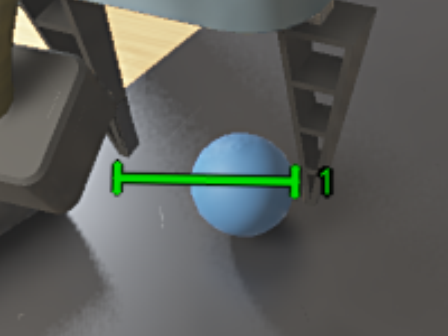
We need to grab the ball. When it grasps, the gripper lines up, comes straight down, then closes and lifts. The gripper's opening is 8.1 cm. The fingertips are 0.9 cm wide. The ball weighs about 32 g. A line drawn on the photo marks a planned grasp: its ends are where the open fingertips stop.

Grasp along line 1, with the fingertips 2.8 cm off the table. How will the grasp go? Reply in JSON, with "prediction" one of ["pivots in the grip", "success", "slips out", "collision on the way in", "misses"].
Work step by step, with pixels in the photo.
Open fingertips: [117, 177] and [295, 181]
Way in: clear.
The fingers overlap it by 1.9 cm from their tips.
Width at the pads: 4.5 cm
Once gripped, the pads press on it about 10° from head-on.
Weight: about 32 g
Center of mass: [243, 185], 0.2 cm horizontally from the middle of where it's gripped
The pads can hold that.
Answer: {"prediction": "success"}
